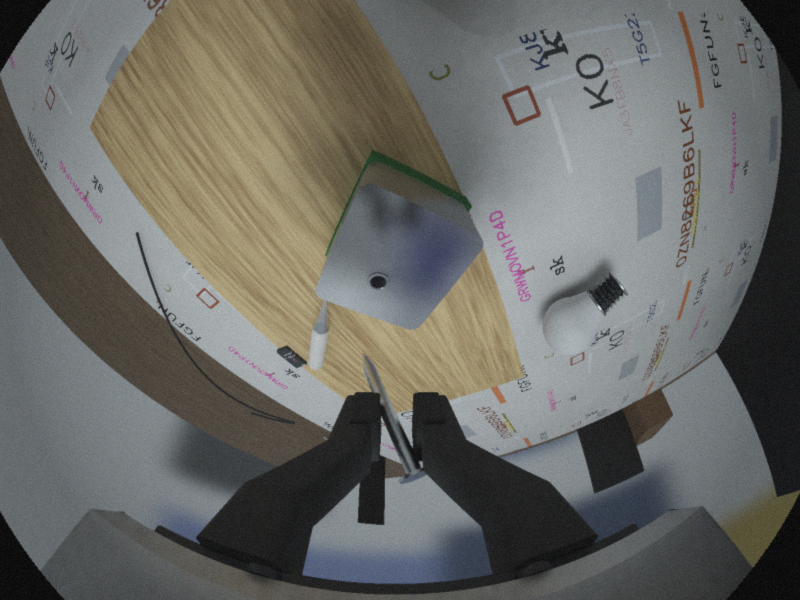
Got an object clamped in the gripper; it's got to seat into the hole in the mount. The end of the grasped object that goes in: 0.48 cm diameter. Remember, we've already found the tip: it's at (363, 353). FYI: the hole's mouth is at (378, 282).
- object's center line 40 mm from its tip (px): (405, 452)
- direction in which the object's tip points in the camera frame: [-0.37, -0.60, 0.71]

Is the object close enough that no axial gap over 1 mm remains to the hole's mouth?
no

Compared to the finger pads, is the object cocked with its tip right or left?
left

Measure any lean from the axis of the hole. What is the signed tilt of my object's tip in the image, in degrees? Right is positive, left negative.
-21°

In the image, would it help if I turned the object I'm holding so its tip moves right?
Yes

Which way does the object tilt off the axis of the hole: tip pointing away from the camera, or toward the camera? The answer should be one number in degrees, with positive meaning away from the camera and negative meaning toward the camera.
+3

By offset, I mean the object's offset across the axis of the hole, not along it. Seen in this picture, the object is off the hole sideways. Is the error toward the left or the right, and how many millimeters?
Toward the left, 3.6 mm
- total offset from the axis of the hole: 3.7 mm
